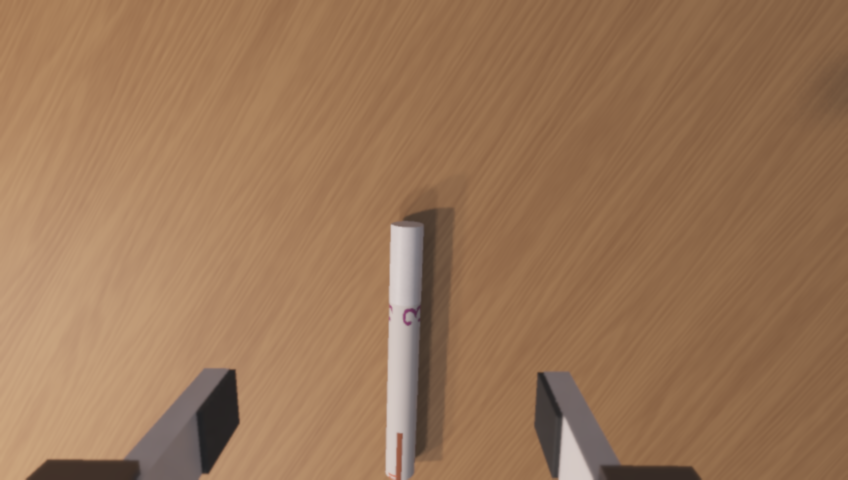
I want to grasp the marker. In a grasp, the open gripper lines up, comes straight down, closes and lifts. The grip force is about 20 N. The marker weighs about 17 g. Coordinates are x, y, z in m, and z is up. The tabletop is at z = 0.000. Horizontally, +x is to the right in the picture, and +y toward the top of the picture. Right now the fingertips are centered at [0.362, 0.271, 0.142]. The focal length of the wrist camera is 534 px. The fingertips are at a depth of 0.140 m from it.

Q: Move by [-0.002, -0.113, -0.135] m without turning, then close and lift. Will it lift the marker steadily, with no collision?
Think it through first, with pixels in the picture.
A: Open fingertips: [334, 456] and [474, 457]
Their height above the table: 0.006 m
Way in: clear.
The fingers overlap it by 0.010 m from their tips.
Width at the pads: 0.015 m
Once gripped, the pads press on it head-on.
Weight: about 17 g
Center of mass: [403, 353], 0.065 m horizontally from the middle of where it's gripped
The pads can hold that.
Answer: Yes

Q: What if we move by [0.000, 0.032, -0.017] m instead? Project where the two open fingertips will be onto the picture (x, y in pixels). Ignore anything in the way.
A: [250, 262] and [528, 265]

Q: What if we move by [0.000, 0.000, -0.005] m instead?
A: [244, 387] and [531, 390]

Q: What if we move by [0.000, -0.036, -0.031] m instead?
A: [278, 446] and [512, 448]

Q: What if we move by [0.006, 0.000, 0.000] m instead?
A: [262, 396] and [559, 399]
